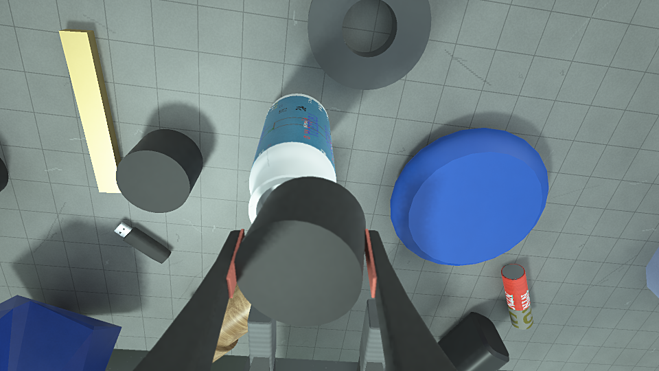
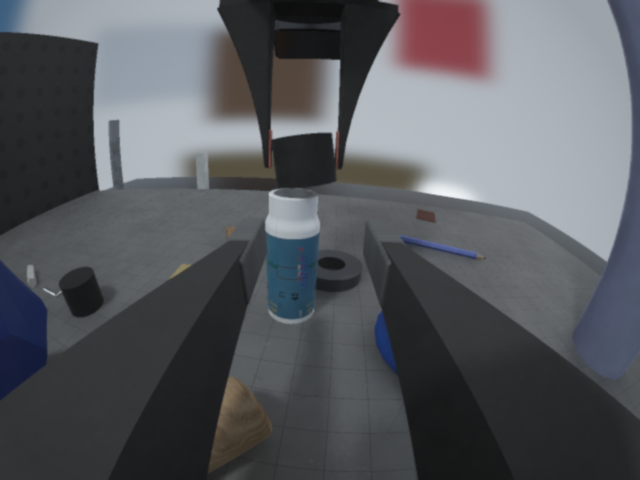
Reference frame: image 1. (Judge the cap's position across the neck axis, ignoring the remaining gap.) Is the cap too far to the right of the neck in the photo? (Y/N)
Y
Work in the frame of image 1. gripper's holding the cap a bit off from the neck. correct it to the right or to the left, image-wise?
to the left
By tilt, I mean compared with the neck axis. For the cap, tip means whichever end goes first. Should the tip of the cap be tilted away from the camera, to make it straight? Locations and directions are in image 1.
No
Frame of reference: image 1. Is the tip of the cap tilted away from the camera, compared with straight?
Yes
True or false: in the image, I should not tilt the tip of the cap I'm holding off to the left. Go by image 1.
False
